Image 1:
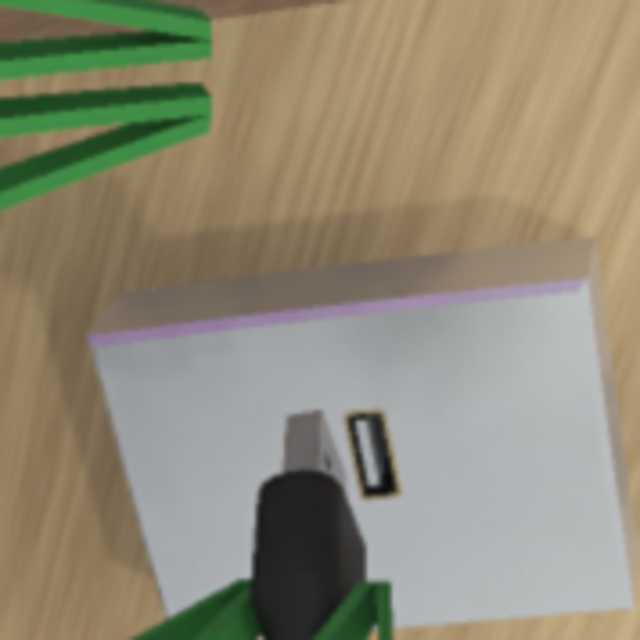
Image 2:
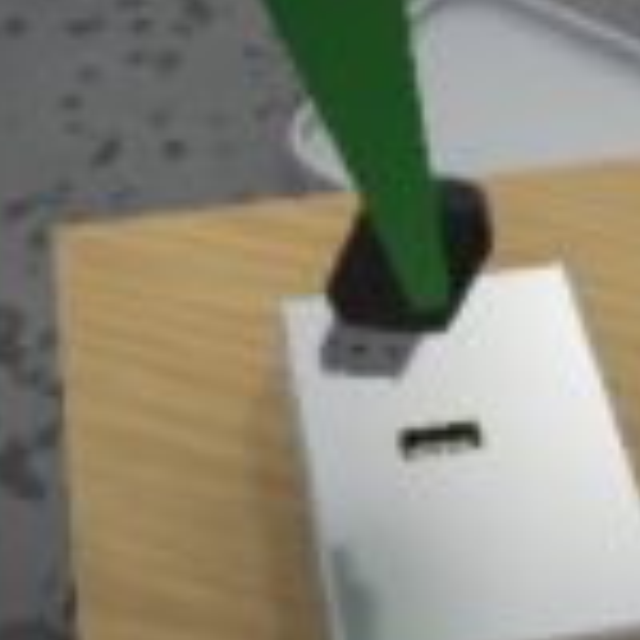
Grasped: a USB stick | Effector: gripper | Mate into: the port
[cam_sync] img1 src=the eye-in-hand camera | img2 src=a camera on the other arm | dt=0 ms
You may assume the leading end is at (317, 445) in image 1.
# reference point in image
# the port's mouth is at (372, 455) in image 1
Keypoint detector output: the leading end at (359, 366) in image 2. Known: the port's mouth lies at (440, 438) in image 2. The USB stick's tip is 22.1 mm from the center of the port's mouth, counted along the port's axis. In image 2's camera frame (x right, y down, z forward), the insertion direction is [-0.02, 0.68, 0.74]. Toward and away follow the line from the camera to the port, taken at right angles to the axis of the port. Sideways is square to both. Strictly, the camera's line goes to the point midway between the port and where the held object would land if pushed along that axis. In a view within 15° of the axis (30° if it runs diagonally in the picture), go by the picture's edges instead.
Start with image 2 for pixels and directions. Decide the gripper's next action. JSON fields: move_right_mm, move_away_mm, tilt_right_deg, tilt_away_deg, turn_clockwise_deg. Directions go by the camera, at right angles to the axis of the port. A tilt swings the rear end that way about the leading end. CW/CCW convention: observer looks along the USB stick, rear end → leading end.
{"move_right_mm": 12.5, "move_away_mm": 3.5, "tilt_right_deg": -18, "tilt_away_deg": -9, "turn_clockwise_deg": 1}
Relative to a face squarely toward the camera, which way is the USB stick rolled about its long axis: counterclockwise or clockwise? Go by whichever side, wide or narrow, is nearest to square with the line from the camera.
Counterclockwise
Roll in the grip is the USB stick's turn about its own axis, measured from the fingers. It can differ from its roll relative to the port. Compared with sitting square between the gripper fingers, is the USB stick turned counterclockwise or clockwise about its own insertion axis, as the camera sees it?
Counterclockwise
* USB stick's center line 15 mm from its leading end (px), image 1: (312, 541)
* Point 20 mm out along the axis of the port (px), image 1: (345, 530)
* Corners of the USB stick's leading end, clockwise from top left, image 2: (316, 351), (394, 357), (401, 381), (322, 375)
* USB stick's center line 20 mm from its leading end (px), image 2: (408, 265)
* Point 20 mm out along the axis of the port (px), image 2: (447, 359)
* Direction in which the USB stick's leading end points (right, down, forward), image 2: [-0.34, 0.73, 0.59]
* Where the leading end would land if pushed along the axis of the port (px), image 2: (357, 453)
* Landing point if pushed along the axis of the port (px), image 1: (350, 367)
